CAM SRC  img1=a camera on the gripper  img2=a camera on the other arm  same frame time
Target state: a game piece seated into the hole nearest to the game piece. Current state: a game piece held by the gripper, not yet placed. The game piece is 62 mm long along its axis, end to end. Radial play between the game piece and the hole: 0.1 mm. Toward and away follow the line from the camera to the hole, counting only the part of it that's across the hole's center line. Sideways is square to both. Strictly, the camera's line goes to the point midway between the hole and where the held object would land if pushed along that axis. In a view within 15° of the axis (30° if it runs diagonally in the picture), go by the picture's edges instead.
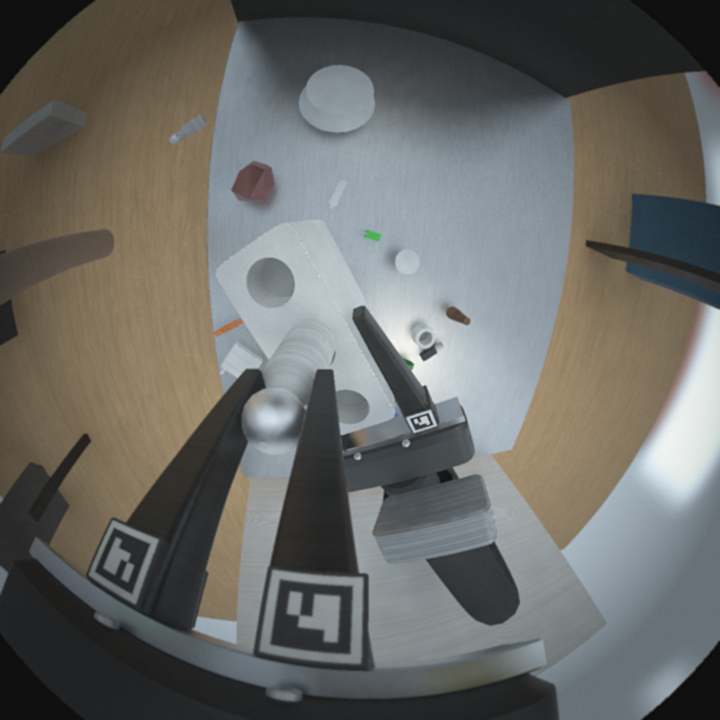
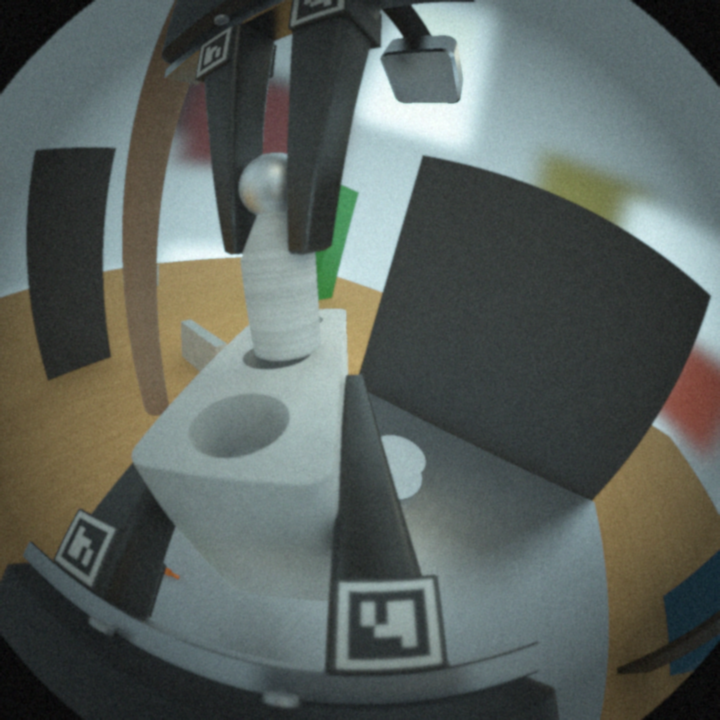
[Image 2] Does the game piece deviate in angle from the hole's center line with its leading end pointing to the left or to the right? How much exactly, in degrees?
1.4 degrees right
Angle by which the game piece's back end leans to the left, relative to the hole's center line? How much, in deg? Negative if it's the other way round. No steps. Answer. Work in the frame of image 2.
1.4
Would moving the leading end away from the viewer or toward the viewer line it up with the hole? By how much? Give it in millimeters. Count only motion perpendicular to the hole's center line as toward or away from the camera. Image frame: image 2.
3.1 mm toward
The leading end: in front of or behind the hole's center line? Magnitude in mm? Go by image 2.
3.1 mm behind
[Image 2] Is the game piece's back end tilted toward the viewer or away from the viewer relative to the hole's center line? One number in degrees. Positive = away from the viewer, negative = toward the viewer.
-1.4
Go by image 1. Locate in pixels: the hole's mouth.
(310, 350)
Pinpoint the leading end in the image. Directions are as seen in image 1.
(311, 342)
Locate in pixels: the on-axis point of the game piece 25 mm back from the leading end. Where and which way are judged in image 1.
(296, 372)
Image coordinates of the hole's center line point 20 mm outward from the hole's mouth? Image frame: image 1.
(299, 373)
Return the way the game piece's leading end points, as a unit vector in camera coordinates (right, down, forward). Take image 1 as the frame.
[0.07, -0.53, 0.85]
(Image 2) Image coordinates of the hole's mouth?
(276, 353)
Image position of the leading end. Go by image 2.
(287, 346)
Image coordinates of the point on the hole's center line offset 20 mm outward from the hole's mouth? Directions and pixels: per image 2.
(270, 292)
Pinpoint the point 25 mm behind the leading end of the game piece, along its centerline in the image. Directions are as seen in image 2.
(279, 272)
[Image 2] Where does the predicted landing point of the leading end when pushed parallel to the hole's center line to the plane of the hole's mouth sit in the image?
(287, 348)
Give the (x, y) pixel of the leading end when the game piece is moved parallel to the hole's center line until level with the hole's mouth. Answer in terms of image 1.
(311, 341)
